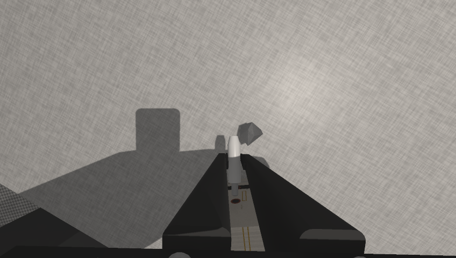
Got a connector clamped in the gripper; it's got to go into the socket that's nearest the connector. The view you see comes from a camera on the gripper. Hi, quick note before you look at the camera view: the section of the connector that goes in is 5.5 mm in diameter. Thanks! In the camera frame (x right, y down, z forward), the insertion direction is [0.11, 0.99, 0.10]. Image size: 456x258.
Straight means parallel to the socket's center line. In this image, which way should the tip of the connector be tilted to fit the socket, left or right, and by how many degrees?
Right, 5 degrees
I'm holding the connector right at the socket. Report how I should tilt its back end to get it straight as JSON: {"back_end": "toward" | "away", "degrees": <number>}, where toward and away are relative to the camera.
{"back_end": "toward", "degrees": 9}
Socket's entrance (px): [235, 201]
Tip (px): [234, 195]
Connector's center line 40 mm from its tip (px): [233, 146]
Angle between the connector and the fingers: 100°
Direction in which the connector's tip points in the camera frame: [0.02, 1.00, -0.06]
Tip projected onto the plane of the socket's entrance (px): [235, 201]
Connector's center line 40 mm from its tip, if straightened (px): [229, 147]
